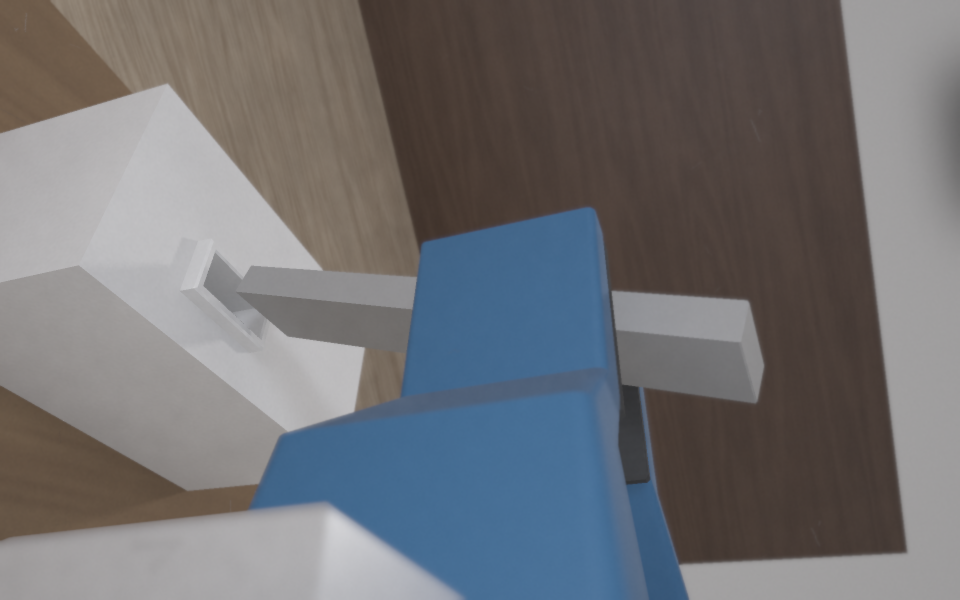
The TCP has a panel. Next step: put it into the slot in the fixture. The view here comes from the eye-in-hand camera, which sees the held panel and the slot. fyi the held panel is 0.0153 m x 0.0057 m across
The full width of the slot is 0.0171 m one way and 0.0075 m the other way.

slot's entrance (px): [239, 296]
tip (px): [269, 302]
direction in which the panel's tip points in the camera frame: [-0.85, -0.07, 0.52]
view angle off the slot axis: 54.6°
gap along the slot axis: 4 mm
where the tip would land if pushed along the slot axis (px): [250, 305]
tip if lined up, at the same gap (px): [258, 292]
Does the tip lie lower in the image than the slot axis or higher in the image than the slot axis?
lower
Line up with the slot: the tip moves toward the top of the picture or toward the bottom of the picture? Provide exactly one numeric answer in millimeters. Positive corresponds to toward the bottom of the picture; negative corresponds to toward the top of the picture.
-2
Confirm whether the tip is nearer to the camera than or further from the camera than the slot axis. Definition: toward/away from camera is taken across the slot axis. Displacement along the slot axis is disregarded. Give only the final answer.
further
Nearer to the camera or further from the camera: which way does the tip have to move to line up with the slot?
nearer
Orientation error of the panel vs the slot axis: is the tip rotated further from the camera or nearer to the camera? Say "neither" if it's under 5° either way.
further
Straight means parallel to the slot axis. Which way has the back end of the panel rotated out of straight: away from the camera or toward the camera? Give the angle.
Toward the camera, 16.6°
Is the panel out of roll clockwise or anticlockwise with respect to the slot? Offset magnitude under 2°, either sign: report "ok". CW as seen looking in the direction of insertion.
ok
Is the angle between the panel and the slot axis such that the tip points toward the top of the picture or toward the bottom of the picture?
up
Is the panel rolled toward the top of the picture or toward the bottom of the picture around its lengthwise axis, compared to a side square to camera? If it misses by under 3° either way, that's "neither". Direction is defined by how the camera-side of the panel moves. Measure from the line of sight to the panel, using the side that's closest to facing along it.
up
